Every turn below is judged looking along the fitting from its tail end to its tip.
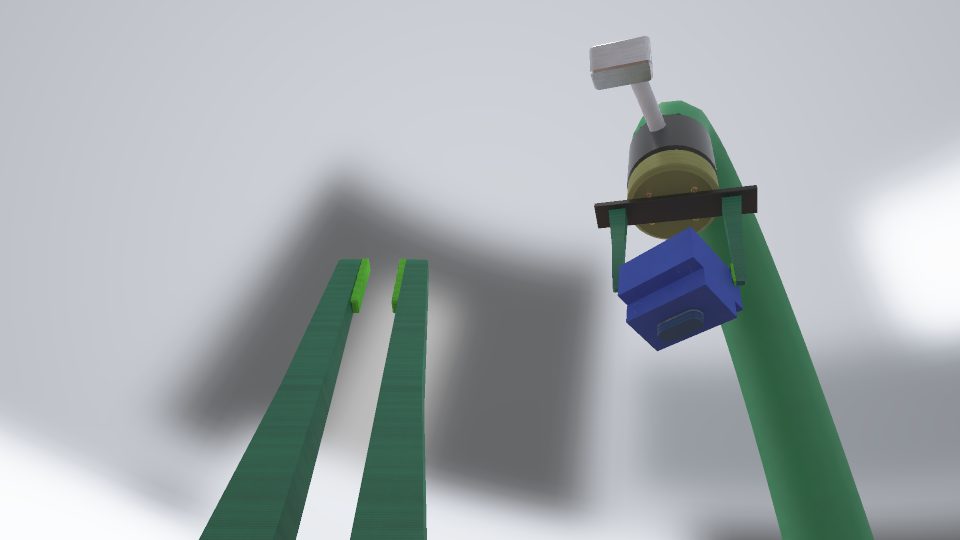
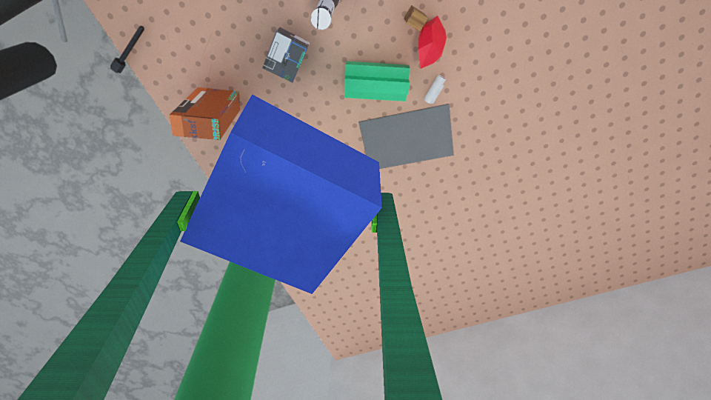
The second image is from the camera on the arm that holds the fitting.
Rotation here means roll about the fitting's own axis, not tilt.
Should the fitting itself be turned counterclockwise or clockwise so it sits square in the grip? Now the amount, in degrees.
counterclockwise, 31 degrees

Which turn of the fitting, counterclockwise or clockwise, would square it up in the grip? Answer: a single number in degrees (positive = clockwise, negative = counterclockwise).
-31

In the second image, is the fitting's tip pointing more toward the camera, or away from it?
away
